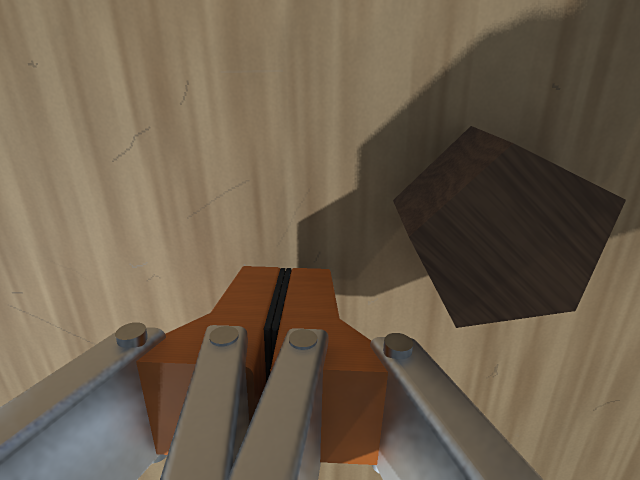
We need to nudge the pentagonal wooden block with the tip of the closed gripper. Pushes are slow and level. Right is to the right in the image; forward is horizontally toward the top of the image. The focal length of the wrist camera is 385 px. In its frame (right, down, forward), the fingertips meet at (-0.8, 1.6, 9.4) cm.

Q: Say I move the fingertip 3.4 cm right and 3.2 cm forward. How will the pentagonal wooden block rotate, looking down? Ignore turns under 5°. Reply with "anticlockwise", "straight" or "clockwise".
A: clockwise
